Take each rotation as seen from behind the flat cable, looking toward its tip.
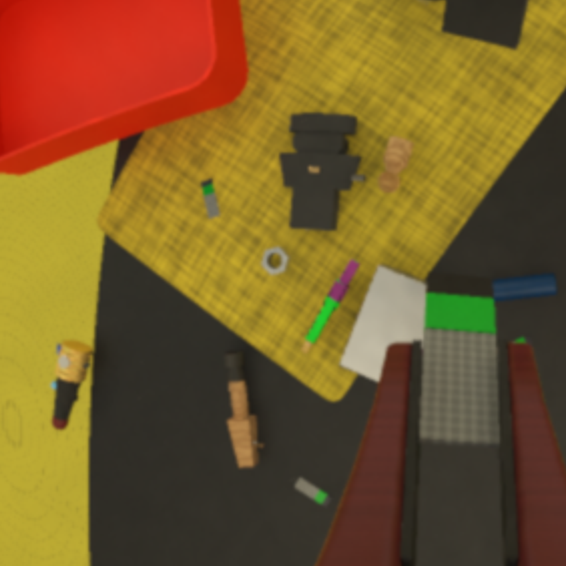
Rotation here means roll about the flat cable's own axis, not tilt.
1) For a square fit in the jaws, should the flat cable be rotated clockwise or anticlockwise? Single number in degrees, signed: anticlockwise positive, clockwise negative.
7
